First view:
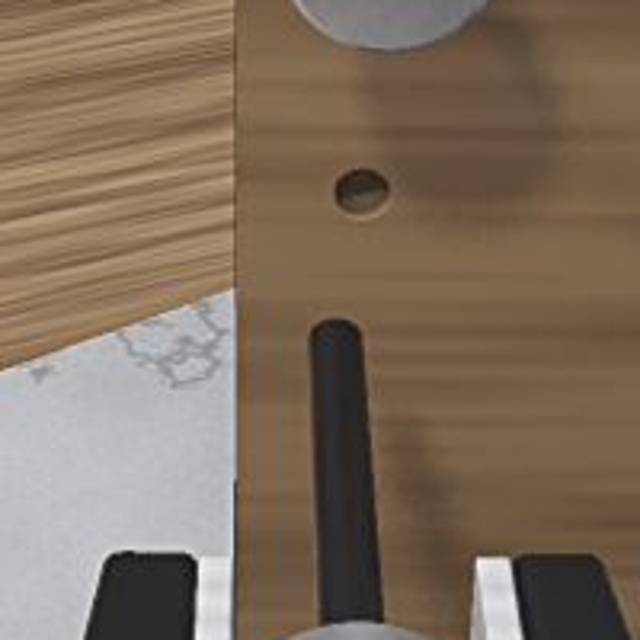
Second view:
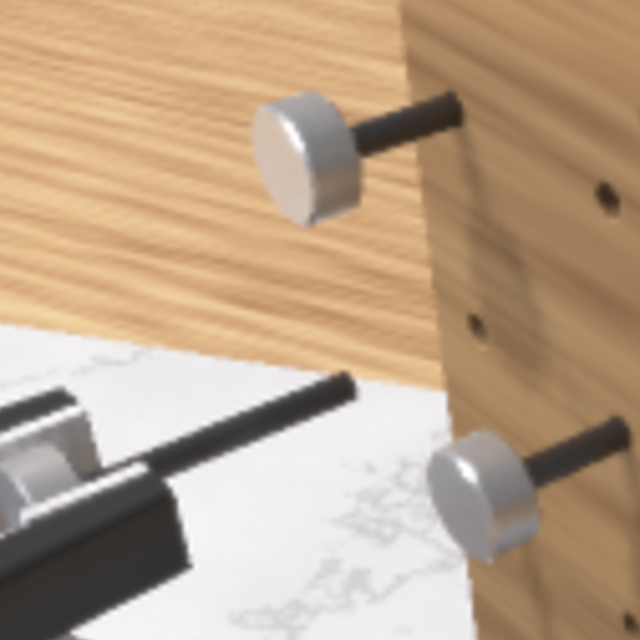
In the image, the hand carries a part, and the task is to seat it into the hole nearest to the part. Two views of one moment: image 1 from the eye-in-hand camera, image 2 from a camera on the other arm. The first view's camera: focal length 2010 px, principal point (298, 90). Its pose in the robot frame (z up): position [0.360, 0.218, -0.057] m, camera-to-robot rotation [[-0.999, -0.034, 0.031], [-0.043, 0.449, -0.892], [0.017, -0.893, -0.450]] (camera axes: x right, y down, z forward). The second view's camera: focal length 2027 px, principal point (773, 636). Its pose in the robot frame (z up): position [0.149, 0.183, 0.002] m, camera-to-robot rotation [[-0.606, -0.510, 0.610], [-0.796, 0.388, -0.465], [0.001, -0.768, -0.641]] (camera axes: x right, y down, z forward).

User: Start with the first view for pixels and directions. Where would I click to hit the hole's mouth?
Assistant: (362, 194)

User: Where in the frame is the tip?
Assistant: (335, 341)

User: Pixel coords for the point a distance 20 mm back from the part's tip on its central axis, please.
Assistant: (344, 511)

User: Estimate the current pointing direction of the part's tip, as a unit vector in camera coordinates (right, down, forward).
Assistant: [-0.01, -0.45, 0.89]

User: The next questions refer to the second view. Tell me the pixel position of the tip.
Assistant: (349, 385)

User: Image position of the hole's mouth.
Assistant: (477, 331)

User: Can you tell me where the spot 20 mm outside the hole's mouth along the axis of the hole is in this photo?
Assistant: (347, 384)

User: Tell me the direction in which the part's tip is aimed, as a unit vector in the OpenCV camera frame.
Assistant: [0.76, -0.42, 0.50]

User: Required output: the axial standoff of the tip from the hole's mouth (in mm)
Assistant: 18.4

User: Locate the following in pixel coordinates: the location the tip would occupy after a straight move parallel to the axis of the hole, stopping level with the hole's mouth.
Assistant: (467, 337)

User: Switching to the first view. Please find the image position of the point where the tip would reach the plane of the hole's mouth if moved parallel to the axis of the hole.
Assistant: (329, 217)

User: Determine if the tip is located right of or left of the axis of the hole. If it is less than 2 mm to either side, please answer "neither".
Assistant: Left

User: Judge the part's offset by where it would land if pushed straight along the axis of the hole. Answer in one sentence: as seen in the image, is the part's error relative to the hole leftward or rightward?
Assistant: Its error is leftward.

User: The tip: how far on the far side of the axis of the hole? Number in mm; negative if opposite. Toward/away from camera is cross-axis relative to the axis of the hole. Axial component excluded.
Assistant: 2.0

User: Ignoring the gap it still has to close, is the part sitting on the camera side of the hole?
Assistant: No

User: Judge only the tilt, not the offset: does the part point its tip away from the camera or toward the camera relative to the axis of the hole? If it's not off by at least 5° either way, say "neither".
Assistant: neither
